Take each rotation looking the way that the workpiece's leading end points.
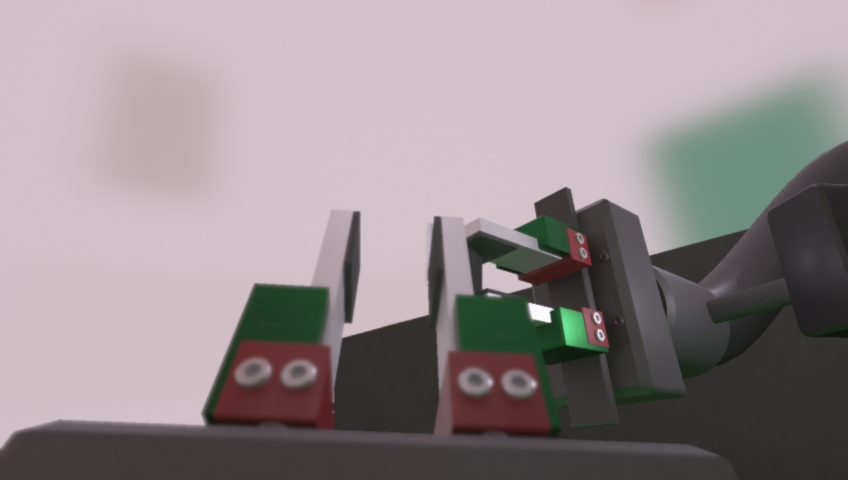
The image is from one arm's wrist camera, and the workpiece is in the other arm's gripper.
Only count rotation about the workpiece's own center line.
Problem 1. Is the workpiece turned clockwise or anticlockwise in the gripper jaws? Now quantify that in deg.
8° anticlockwise
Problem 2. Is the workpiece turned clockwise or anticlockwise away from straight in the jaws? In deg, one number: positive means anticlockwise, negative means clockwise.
8
